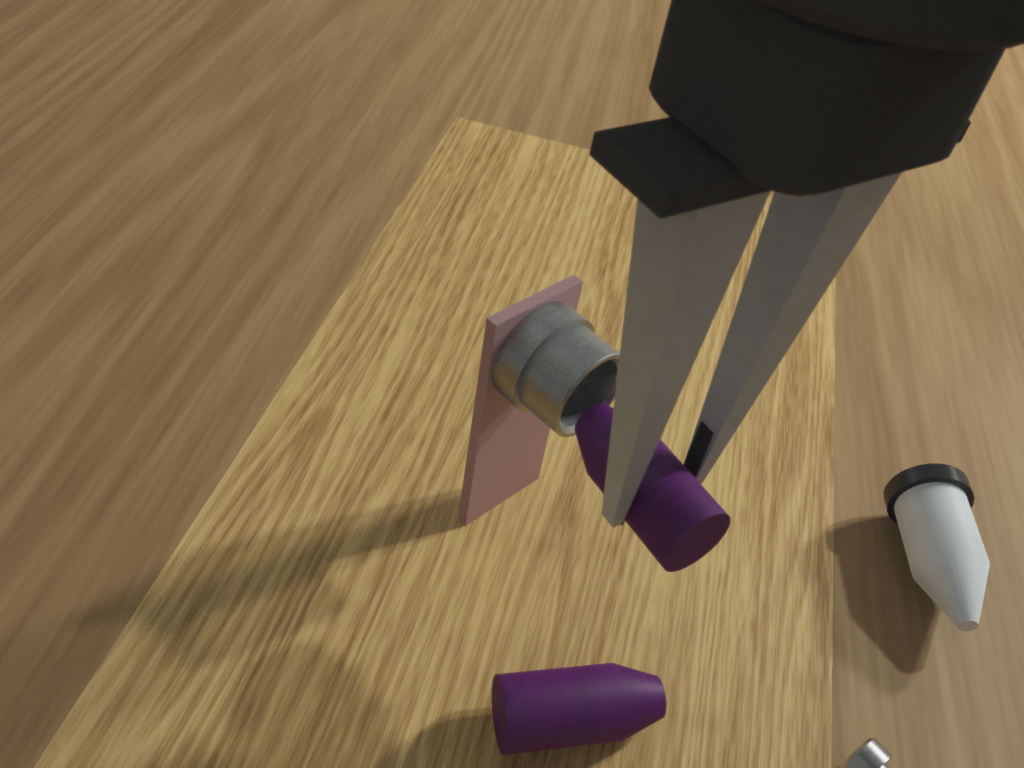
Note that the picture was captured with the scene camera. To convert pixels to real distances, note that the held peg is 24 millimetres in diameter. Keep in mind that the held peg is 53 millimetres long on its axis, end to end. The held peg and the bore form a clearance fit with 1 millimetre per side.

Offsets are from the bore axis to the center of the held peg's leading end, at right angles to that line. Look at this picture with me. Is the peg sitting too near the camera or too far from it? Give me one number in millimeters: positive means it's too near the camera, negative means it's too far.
+2 mm
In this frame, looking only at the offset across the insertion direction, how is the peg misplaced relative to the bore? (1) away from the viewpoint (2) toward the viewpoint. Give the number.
2
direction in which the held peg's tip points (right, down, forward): [-0.52, -0.64, 0.56]
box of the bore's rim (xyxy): [563, 363, 620, 429]
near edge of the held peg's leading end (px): (583, 412)
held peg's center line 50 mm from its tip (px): (690, 535)
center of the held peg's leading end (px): (592, 419)
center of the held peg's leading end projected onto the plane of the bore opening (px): (579, 409)
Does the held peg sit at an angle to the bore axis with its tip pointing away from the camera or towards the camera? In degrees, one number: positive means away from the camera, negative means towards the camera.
7
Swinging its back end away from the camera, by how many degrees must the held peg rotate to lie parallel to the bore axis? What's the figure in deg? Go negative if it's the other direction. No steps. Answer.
7
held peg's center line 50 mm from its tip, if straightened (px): (714, 520)
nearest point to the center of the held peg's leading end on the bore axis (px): (605, 406)
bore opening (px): (592, 396)
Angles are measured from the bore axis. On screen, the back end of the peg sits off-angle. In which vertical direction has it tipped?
Down
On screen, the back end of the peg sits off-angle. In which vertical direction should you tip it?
Up
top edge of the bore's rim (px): (618, 365)
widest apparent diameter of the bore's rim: 81 px
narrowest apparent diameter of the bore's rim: 32 px
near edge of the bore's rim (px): (579, 385)
